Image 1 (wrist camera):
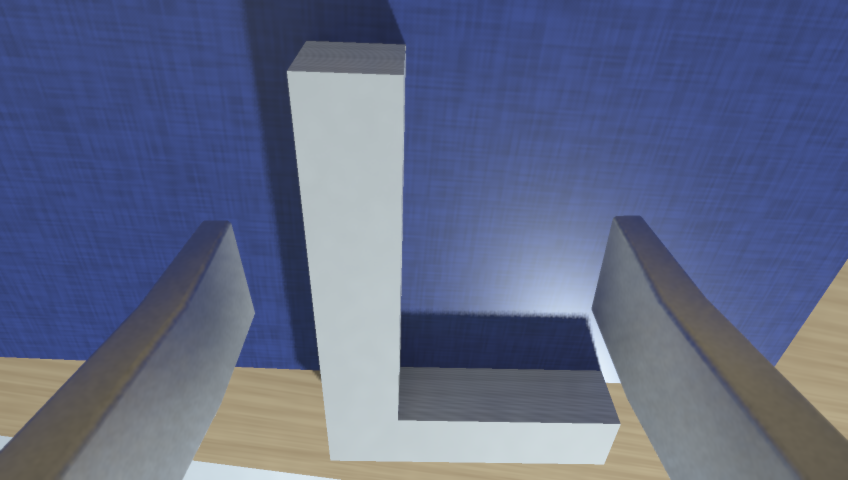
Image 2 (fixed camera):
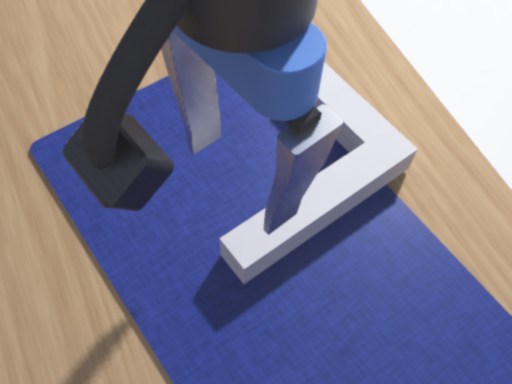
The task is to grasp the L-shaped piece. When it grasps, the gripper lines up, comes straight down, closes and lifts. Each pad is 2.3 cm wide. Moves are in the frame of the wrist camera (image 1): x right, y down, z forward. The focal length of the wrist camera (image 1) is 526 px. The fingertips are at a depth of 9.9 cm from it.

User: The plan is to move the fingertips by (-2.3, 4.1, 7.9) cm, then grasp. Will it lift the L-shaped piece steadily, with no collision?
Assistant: No.

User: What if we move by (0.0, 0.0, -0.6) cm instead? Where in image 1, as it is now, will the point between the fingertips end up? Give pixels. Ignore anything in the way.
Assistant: (422, 270)

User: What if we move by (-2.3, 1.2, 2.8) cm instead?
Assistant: (327, 311)

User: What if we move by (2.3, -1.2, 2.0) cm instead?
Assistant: (525, 212)

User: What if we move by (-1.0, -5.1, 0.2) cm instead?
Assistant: (369, 0)
